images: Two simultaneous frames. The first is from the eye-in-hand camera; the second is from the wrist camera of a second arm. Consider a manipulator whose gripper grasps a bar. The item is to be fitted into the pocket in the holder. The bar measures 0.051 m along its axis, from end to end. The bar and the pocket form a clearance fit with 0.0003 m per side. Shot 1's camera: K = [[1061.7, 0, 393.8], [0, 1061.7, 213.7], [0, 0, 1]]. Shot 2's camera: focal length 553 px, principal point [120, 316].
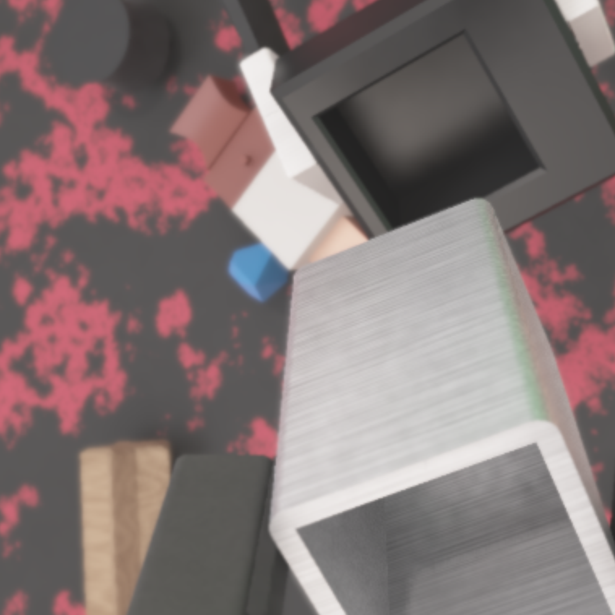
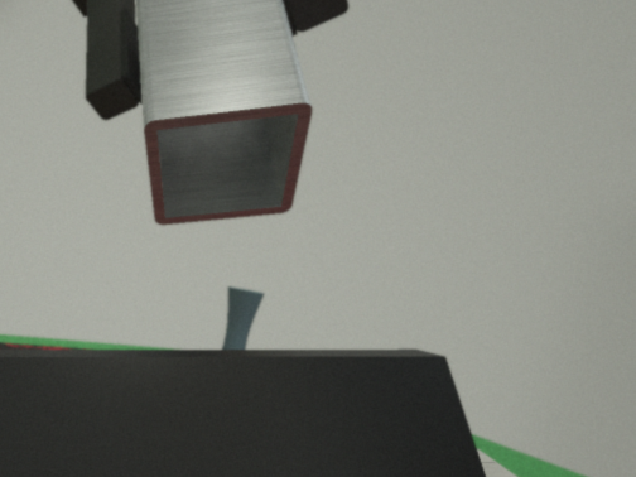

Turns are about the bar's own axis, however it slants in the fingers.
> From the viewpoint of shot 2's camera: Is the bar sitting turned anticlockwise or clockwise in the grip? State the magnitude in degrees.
Clockwise, 23°

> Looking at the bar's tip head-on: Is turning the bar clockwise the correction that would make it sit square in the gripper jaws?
No

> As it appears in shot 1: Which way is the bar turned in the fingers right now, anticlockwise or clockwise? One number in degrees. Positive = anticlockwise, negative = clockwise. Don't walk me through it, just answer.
+23
